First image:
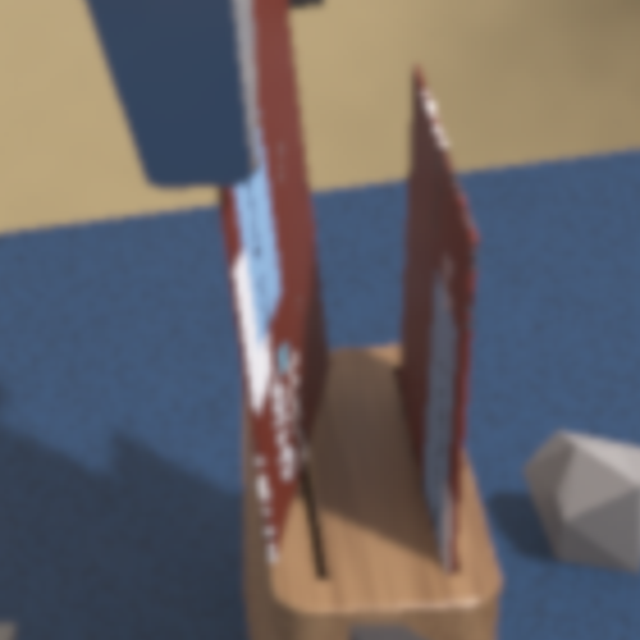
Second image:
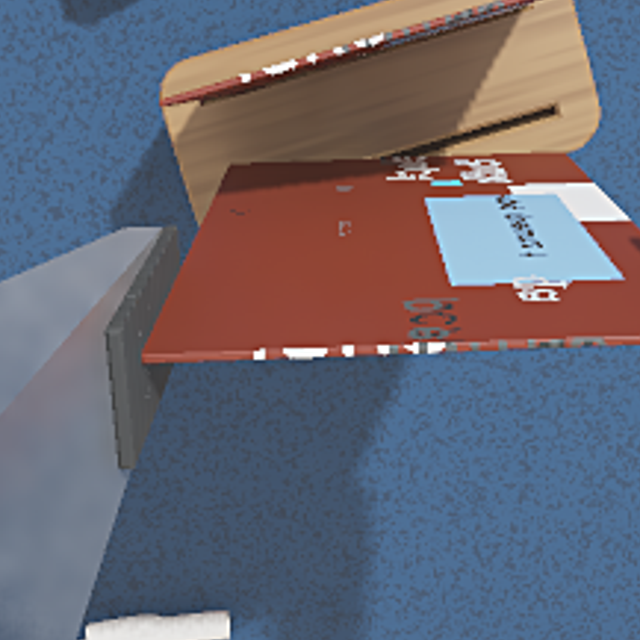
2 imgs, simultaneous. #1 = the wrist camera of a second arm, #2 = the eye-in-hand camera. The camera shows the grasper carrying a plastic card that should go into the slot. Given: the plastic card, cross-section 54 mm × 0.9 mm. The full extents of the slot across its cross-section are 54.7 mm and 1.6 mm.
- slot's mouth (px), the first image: (304, 467)
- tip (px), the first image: (302, 458)
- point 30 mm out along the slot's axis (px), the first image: (306, 291)
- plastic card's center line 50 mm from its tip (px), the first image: (262, 145)
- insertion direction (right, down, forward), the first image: [0.02, 0.79, 0.61]
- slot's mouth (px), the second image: (395, 157)
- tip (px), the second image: (396, 160)
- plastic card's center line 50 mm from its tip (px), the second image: (416, 242)
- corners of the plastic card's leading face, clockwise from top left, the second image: (238, 163), (554, 151), (554, 156), (238, 168)
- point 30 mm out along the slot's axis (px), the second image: (409, 173)
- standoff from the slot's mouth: 1.8 mm
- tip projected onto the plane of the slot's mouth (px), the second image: (396, 159)
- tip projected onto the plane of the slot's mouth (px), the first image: (302, 468)

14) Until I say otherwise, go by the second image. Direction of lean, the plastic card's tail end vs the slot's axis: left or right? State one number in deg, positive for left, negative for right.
1

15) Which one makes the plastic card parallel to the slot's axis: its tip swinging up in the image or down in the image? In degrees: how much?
down, 7°

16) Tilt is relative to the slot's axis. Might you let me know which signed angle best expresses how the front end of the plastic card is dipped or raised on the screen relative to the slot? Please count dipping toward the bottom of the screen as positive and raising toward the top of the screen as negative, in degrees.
-7°

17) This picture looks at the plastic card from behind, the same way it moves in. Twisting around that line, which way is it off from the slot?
Clockwise.

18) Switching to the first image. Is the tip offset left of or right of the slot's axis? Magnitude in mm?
left, 0.2 mm

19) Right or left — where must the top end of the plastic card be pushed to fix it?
It must be pushed to the right.

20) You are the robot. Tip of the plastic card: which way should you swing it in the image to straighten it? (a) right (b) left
b
